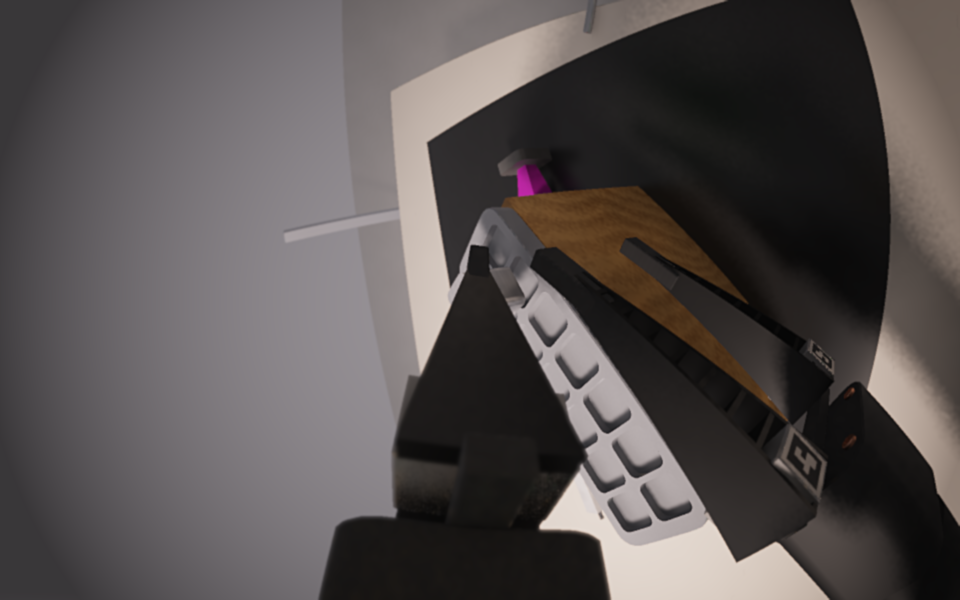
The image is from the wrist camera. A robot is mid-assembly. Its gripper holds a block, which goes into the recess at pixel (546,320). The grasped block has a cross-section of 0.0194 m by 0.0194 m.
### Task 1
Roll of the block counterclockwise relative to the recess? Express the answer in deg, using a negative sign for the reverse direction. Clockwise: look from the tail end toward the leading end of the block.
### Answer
-8
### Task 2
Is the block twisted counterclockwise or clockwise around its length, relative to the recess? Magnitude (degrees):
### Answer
8 degrees clockwise
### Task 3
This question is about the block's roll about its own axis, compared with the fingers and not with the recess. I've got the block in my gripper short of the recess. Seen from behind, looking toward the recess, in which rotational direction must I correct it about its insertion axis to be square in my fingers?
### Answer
Counter-clockwise
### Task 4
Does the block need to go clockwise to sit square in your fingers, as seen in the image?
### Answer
No
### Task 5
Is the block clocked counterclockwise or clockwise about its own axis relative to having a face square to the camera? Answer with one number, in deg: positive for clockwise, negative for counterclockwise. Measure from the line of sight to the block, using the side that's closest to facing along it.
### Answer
-26
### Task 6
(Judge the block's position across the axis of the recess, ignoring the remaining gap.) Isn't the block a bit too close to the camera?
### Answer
No
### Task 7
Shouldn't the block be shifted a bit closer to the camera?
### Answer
Yes
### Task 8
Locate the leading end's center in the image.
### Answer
x=507, y=293
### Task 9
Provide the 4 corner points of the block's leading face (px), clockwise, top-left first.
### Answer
x=507, y=263, x=527, y=300, x=506, y=322, x=489, y=287
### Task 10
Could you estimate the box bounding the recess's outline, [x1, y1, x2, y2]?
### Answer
[525, 288, 570, 350]
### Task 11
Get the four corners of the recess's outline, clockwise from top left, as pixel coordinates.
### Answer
x=544, y=288, x=570, y=324, x=548, y=350, x=525, y=316
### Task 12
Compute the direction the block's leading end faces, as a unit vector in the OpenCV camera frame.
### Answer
[0.82, -0.16, 0.55]
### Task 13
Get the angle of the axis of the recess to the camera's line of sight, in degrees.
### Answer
47
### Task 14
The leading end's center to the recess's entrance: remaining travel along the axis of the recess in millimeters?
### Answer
11 mm
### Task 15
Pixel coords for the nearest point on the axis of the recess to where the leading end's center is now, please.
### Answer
x=527, y=325
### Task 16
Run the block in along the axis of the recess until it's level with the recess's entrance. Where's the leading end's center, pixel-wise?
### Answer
x=526, y=289
